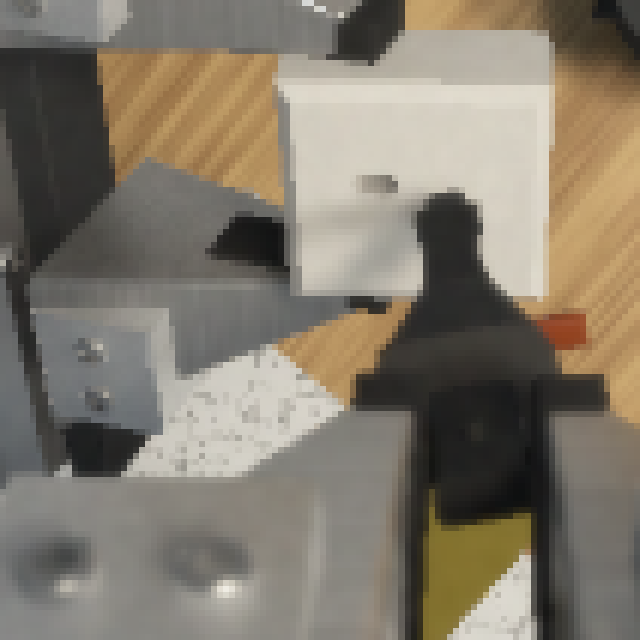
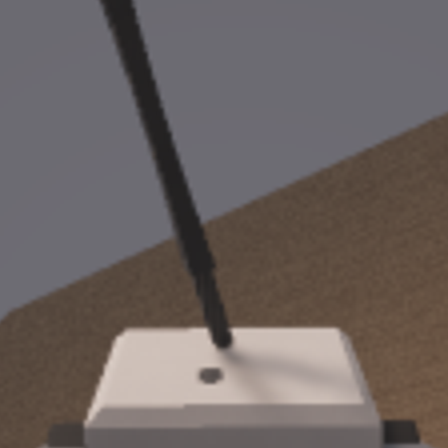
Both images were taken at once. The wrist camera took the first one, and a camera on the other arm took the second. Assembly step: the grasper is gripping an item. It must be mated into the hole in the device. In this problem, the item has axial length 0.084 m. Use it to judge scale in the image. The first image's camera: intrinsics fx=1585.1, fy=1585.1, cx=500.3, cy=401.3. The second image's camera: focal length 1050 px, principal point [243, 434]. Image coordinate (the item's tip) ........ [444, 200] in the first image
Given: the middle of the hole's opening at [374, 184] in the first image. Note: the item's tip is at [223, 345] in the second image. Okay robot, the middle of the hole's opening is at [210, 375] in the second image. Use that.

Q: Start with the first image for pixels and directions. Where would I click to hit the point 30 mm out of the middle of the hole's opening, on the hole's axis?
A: [357, 329]
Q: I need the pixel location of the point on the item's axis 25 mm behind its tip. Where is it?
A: [452, 259]
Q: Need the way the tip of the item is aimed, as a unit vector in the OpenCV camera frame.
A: [-0.07, -0.37, 0.93]
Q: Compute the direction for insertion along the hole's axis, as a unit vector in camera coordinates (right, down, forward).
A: [0.00, -0.61, 0.79]
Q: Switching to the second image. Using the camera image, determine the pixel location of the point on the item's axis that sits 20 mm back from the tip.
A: [171, 177]
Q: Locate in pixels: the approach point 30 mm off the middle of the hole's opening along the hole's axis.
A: [205, 89]
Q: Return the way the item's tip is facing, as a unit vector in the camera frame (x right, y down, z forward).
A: [0.29, 0.91, 0.30]
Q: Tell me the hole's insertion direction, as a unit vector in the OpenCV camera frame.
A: [0.01, 0.93, 0.36]
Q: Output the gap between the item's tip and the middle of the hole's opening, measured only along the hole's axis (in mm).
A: 1.0
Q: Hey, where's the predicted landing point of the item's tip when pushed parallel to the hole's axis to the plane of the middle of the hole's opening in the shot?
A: [224, 353]
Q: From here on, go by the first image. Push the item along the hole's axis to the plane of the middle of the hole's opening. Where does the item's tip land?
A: [445, 196]
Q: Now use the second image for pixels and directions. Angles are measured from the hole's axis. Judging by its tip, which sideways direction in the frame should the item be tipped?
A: Left
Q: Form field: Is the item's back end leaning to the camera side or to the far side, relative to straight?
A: The back end leans 4° to the far side.
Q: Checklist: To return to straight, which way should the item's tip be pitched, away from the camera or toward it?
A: The tip should be pitched 4° away from the camera.
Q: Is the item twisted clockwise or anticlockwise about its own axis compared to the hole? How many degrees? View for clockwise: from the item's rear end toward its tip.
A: Hard to tell from this view: somewhere between 1° clockwise and 32° anticlockwise. A closer look or another angle would help.
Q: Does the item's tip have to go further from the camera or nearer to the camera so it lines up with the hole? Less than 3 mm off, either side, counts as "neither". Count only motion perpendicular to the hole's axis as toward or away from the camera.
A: nearer
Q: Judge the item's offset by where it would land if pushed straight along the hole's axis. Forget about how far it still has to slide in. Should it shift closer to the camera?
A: Yes
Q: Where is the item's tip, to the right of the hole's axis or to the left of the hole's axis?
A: right
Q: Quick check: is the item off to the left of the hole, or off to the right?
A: It's off to the right.
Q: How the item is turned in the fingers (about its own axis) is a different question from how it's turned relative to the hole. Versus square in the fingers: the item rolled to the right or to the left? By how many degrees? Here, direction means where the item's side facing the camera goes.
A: Can't tell exactly from this view: somewhere between 5° left and 28° right. I'd look again from closer, or from another side.
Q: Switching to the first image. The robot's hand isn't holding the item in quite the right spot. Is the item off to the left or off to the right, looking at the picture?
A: It's off to the right.
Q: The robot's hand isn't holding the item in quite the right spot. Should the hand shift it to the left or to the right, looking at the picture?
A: It should shift it to the left.
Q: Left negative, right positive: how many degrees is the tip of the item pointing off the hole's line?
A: -2°
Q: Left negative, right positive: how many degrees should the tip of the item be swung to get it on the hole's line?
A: 2°
